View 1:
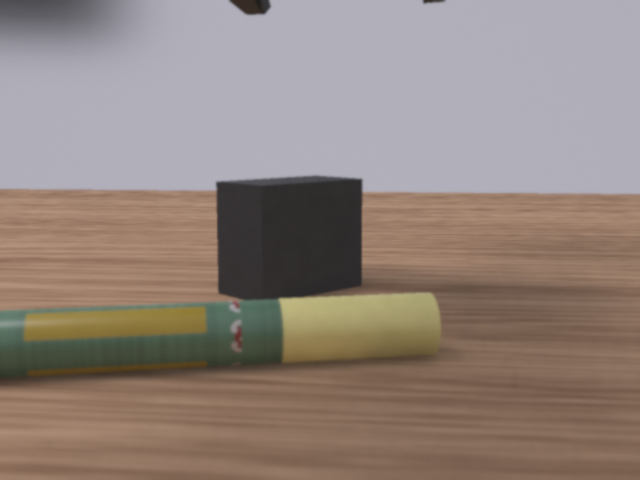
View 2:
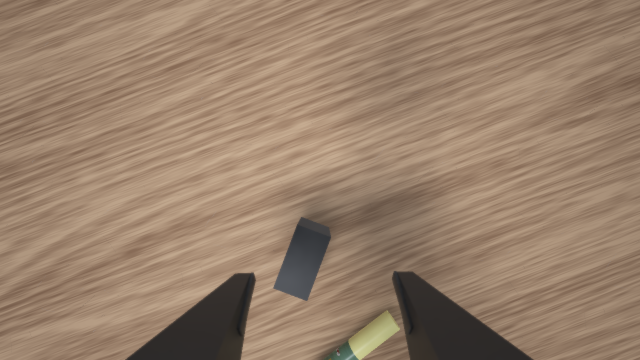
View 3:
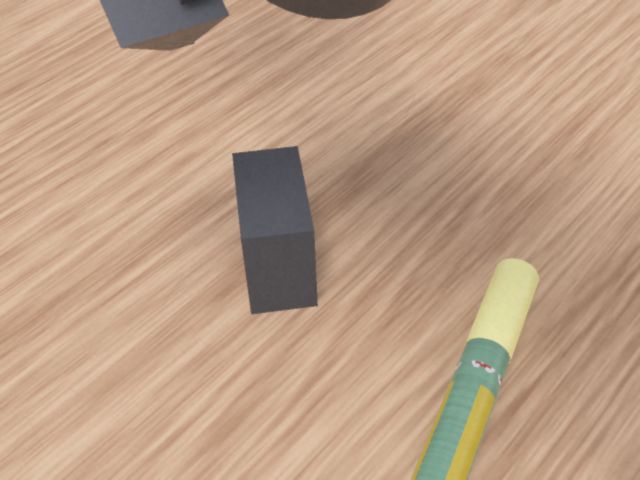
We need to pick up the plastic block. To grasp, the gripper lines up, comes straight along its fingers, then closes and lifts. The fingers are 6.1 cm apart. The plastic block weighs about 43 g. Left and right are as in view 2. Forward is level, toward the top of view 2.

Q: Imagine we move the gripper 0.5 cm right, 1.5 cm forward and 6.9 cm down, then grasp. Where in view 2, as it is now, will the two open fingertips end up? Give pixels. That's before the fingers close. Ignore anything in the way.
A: [287, 219] and [371, 218]

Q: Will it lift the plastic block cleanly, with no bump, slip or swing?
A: No.
